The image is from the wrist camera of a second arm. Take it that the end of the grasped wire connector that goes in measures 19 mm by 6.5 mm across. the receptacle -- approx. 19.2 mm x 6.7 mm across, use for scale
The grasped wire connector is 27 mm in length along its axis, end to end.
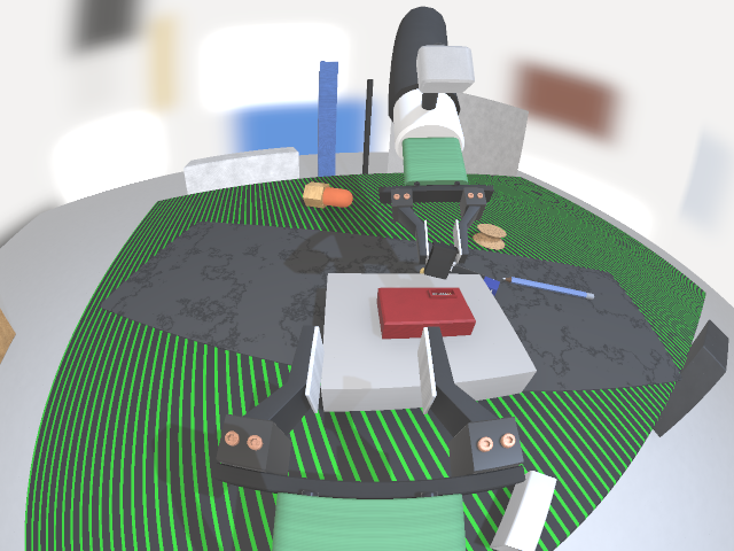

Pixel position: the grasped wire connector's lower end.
(434, 275)
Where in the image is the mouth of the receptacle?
(442, 292)
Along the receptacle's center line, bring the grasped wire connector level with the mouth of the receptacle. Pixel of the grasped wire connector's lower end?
(433, 280)
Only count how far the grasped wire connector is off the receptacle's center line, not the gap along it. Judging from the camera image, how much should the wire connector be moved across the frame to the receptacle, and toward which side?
9.2 mm toward the right
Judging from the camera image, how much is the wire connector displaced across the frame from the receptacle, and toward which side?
9.2 mm toward the left
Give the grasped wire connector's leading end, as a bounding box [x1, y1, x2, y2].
[423, 270, 446, 280]
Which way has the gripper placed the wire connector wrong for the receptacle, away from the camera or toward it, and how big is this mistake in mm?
Away from the camera, 12.3 mm.
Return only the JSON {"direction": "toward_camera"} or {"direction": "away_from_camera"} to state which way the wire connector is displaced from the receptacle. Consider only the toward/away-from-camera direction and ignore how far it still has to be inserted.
{"direction": "away_from_camera"}
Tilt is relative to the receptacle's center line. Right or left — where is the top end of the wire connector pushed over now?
It is pushed over to the right.
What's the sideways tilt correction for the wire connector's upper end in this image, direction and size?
Left, 8°
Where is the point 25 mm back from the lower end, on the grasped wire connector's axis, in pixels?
(445, 248)
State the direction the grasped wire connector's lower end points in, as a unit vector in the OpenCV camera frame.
[-0.21, 0.82, 0.54]
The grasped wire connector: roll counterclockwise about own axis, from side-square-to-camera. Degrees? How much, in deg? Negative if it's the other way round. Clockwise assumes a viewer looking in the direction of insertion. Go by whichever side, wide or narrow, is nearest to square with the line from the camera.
+17
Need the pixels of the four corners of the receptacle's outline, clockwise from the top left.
(430, 289), (452, 289), (455, 294), (432, 294)
